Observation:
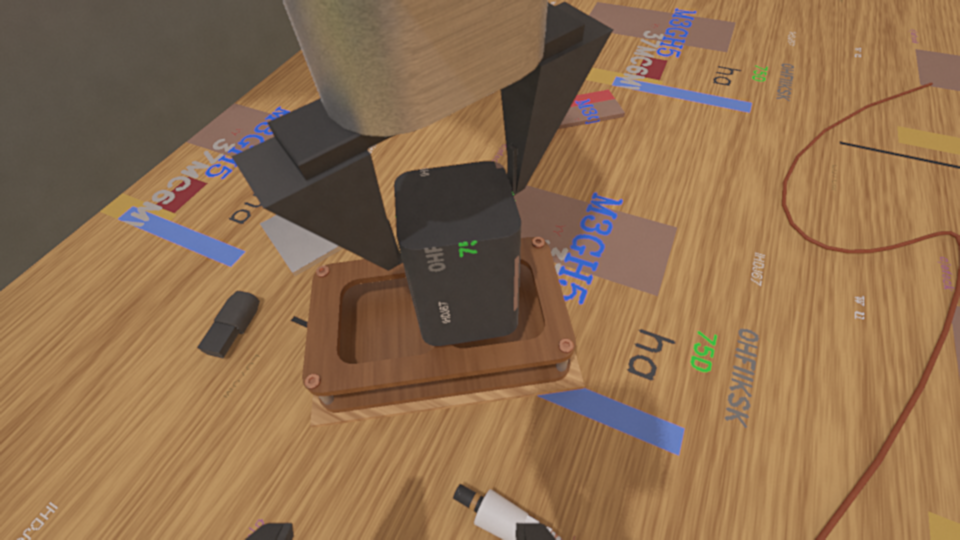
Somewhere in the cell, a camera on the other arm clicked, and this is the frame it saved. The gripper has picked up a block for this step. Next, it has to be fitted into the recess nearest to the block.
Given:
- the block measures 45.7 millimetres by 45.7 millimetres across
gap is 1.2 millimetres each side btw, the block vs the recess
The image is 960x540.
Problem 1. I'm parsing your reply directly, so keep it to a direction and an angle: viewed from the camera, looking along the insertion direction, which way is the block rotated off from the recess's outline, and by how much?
counterclockwise 1.6°
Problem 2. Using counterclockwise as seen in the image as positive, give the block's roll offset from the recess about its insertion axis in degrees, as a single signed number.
1.6
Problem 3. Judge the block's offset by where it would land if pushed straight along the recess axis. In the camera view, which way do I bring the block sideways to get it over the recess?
To the right
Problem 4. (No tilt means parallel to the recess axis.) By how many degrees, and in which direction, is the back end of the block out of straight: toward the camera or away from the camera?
4.6°, away from the camera
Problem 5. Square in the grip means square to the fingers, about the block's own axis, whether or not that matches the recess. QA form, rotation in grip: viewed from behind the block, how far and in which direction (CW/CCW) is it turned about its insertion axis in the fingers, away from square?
26.9° CW
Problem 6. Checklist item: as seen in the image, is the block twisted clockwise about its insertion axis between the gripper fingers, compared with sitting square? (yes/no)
Yes
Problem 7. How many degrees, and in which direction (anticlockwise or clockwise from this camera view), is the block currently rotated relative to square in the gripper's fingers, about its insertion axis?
26.9°, clockwise
